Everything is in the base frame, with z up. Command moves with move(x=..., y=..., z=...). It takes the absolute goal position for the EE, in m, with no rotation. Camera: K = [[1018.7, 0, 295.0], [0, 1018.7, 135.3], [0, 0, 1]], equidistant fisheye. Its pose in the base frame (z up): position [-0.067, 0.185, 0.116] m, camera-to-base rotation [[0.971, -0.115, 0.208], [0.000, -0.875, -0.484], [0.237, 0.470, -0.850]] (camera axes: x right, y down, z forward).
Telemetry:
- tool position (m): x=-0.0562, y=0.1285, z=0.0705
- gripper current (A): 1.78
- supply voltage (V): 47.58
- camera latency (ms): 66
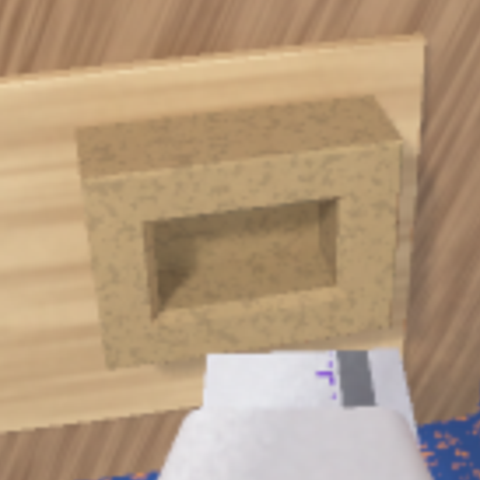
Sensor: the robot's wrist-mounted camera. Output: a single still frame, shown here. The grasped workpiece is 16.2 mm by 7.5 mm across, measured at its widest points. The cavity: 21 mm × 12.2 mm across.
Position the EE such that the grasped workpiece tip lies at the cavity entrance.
move(x=-0.0554, y=0.1218, z=0.0424)
